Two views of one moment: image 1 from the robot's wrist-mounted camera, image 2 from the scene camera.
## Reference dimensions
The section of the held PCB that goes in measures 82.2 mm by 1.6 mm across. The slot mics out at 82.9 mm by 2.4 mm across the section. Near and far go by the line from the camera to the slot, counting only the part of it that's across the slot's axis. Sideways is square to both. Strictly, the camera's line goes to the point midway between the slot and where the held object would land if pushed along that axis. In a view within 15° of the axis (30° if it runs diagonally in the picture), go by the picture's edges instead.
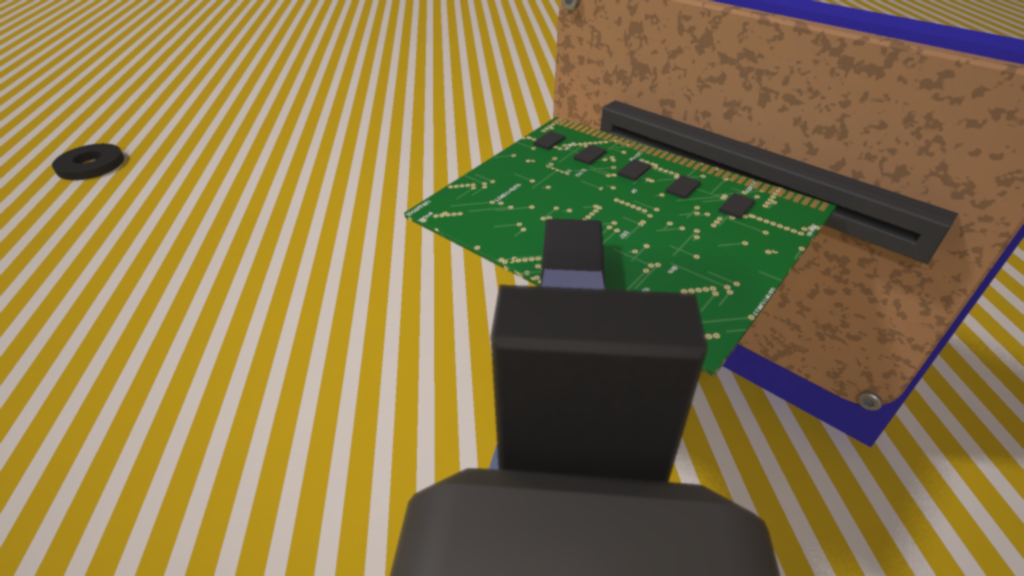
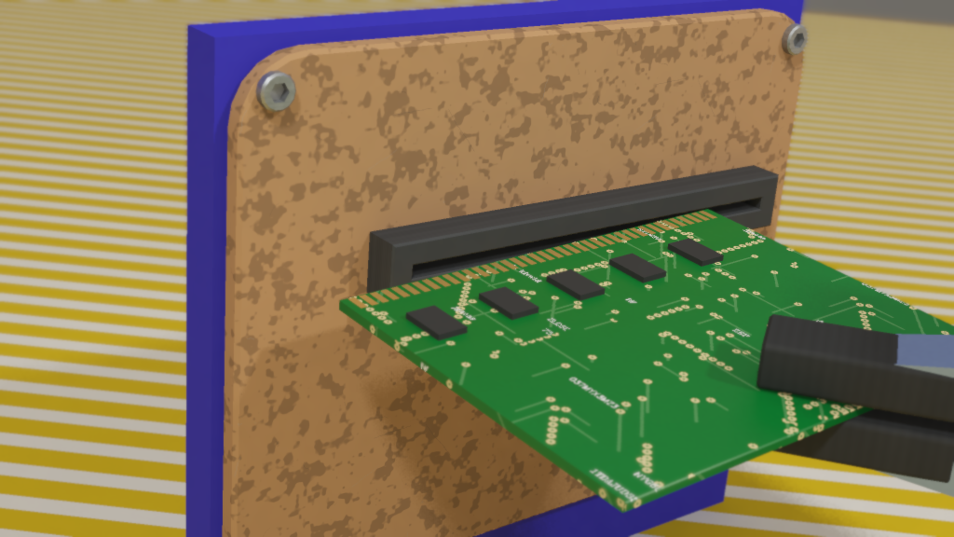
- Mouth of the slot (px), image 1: [743, 176]
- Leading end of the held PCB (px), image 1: [677, 157]
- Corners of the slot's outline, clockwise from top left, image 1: [615, 125], [914, 232], [909, 241], [614, 133]
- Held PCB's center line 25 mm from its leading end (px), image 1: [628, 199]
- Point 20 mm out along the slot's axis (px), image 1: [706, 207]
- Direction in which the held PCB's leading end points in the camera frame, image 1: [0.64, -0.54, 0.54]
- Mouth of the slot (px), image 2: [604, 234]
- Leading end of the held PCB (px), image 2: [541, 253]
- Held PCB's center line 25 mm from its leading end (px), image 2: [644, 312]
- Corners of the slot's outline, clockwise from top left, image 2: [419, 264], [758, 198], [756, 210], [418, 278]
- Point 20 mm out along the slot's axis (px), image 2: [682, 272]
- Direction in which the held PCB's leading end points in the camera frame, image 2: [-0.62, -0.38, 0.69]
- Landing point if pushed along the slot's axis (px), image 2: [528, 247]
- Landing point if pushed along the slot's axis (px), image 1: [683, 153]

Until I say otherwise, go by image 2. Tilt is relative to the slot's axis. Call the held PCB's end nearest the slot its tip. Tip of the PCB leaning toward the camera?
Yes

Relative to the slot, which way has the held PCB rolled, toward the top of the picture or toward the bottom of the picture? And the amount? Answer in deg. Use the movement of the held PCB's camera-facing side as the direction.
1° down

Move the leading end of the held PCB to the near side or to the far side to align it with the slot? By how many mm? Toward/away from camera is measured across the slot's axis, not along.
15.6 mm to the far side

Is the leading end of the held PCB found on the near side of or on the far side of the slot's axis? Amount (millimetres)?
15.6 mm to the near side

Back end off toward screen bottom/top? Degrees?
Toward screen bottom, 2°

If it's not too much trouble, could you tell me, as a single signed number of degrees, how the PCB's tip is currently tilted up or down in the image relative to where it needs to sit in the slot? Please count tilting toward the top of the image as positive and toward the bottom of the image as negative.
+2°

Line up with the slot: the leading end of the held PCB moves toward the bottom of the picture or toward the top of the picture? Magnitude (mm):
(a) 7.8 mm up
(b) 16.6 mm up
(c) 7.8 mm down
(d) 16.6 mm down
a
